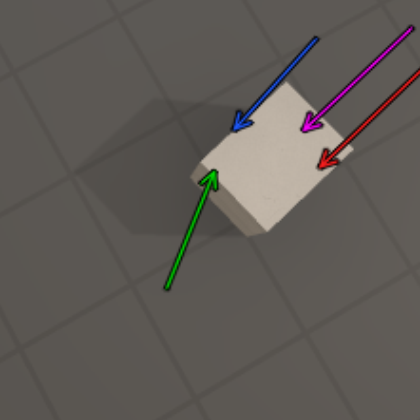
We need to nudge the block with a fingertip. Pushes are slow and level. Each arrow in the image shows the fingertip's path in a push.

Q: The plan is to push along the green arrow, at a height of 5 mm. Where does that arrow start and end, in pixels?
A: From (166, 288) to (214, 171)

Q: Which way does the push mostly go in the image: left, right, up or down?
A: up

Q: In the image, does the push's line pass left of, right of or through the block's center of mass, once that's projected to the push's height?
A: Left of it

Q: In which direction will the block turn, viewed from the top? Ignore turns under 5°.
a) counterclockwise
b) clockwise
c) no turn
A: b
